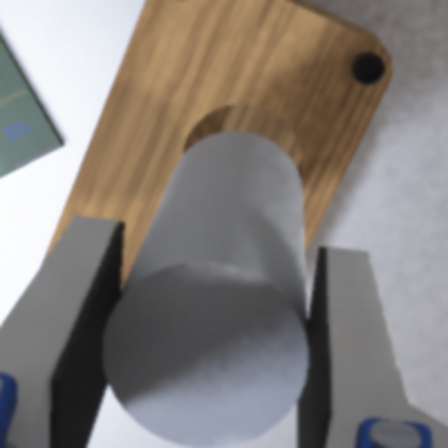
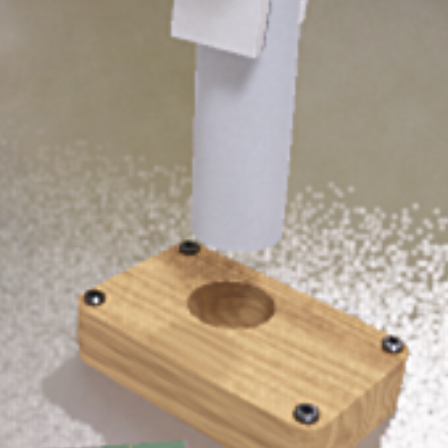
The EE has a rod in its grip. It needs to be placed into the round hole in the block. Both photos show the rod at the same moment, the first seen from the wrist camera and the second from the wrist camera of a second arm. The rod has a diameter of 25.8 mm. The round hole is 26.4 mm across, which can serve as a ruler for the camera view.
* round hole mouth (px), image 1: [242, 164]
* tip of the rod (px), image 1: [236, 196]
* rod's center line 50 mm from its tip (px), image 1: [217, 294]
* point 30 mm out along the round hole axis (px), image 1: [234, 204]
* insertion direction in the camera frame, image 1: [0.02, -0.33, 0.94]
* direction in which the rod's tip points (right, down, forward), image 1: [0.02, -0.33, 0.94]
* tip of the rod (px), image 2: [236, 229]
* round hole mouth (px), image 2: [231, 304]
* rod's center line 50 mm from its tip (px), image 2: [246, 57]
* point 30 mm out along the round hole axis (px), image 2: [237, 213]
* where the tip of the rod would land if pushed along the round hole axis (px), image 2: [231, 304]
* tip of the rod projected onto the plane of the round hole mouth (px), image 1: [242, 163]
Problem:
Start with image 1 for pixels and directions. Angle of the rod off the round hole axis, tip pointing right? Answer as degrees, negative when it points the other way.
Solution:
0.0
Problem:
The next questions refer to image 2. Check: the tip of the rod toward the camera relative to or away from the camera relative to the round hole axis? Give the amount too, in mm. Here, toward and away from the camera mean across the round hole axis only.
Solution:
0.0 mm
